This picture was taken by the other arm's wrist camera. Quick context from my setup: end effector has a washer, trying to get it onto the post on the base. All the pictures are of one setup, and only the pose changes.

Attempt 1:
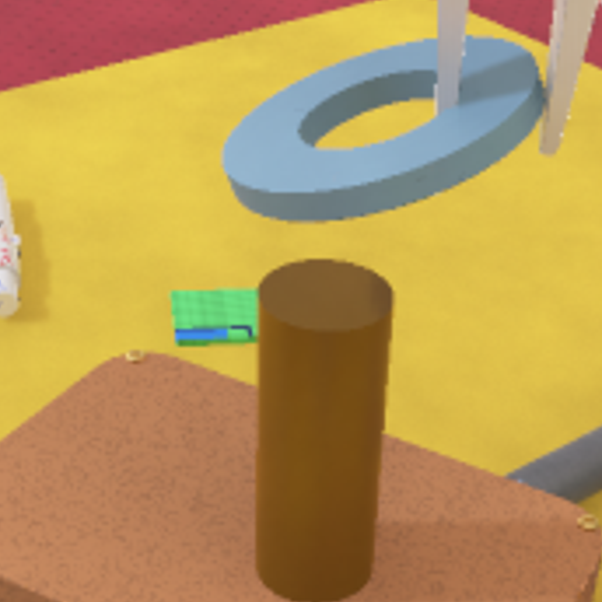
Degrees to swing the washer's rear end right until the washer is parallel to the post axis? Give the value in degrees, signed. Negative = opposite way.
20.4
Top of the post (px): x=326, y=293

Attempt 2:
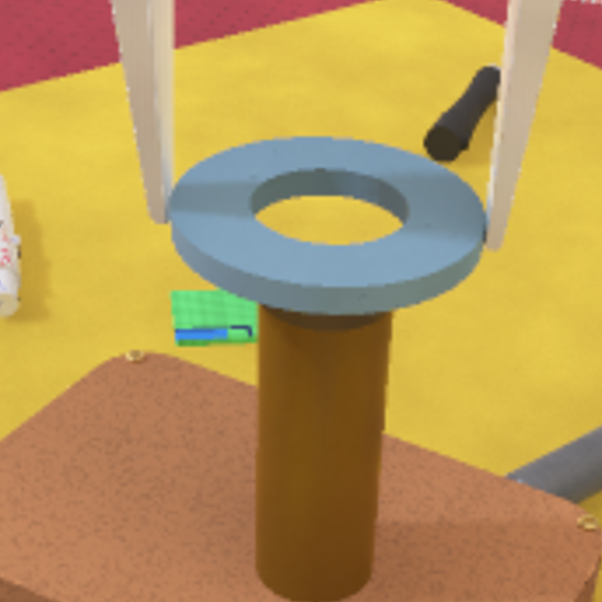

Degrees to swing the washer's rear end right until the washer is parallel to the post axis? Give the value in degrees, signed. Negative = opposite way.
0.0

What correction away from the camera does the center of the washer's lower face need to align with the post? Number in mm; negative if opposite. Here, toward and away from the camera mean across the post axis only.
0
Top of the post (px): x=326, y=293

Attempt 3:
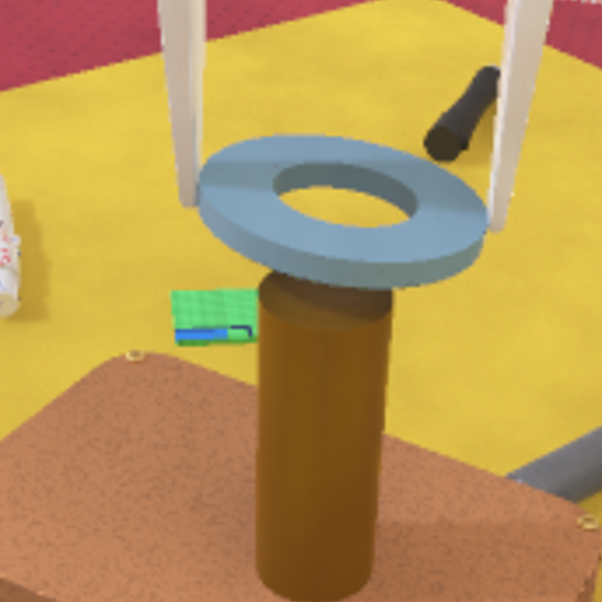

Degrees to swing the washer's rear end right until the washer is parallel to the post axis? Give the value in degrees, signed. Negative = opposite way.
-5.1

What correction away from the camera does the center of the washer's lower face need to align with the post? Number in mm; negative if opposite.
-16
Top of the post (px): x=326, y=293
